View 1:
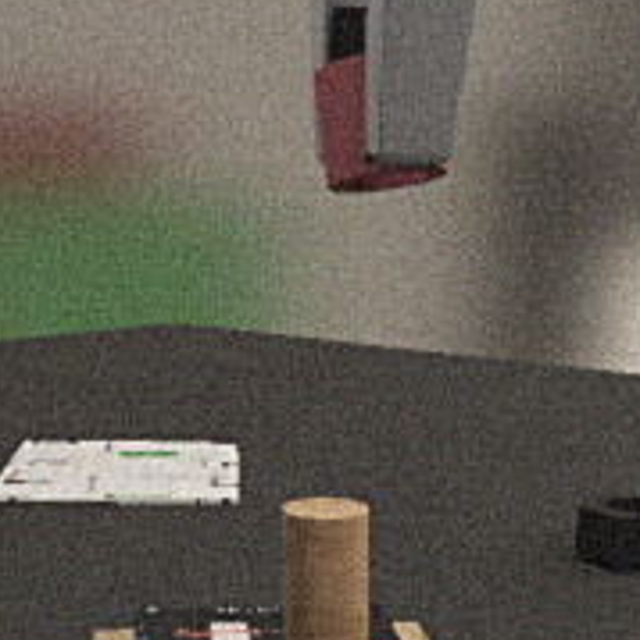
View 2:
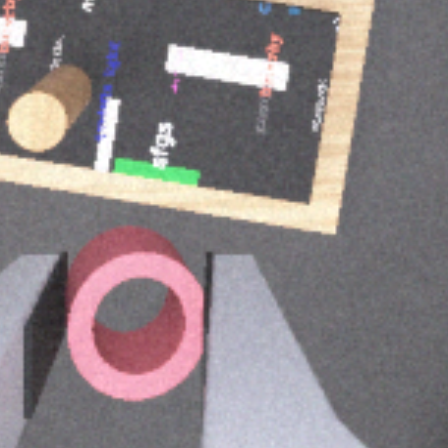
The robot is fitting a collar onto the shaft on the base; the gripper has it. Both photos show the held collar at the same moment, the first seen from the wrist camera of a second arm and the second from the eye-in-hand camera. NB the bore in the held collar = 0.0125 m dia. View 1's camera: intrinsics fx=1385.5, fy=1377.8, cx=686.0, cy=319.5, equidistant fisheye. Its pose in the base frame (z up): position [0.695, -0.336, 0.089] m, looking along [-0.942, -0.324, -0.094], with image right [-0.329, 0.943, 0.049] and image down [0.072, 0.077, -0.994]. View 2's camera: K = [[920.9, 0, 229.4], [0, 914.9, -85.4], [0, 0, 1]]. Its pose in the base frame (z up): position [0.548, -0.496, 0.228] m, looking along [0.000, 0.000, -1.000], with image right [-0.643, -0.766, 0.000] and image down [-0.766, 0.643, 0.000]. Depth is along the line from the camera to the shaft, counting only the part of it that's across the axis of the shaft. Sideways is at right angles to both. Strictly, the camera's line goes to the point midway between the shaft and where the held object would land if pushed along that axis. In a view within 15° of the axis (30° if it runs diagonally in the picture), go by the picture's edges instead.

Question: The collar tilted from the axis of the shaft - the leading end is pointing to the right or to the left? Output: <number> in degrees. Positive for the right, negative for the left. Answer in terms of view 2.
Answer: -6

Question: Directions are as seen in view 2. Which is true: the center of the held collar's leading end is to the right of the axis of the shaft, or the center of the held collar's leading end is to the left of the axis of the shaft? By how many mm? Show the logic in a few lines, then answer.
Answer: Leading end at x=127, y=288, shaft at x=37, y=121
Gap along the axis ≈ 44.6 mm
Pushed straight on, it lands at x=151, y=198
Its miss has a component of 137.5 px to the right
Scale that way ≈ 4.98 px/mm
Offset = 137.5 / 4.98 = 27.6 mm
So: Right, 27.6 mm

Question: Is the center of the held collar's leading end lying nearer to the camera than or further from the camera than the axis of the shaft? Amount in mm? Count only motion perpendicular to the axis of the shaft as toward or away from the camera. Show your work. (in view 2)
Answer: View 2: leading end at x=127, y=288, shaft at x=37, y=121
View 1: leading end at x=388, y=181, shaft at x=325, y=508
Let g be the gap along the axis, d the offset away from view 2's camera, and s the offset to the right in view 2
s ≈ 27.6 mm
In view 2 it looks 9.1 mm out along the axis: 0.29 g + 0.93 d - 0.23 s = 9.1
In view 1 it looks 49.6 mm out along the axis: 0.97 g - 0.05 d + 0.23 s = 49.6
Solving: g = 44.7 mm, d = 2.7 mm
So: Further, 2.7 mm

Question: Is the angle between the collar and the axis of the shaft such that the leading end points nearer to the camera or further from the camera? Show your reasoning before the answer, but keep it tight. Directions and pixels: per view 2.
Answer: Leading end at x=127, y=288
10 mm back along its center line: x=133, y=307
If it were straight, that would be at x=119, y=317
The difference has a component of 14.6 px nearer to the camera
At about 7.04 px/mm, that's 14.6 / 7.04 = 2.1 mm
Its tail end leans asin(2.1 / 10) = 12° that way, so its leading end points further from the camera
So: Further
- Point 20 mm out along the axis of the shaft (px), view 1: x=327, y=363
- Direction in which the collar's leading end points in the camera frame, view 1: [0.16, 0.99, -0.01]
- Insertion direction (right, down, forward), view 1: [-0.05, 0.99, 0.09]
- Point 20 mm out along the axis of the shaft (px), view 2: x=13, y=146
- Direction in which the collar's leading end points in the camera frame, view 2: [-0.20, 0.13, 0.97]
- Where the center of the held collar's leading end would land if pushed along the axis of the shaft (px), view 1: x=380, y=468
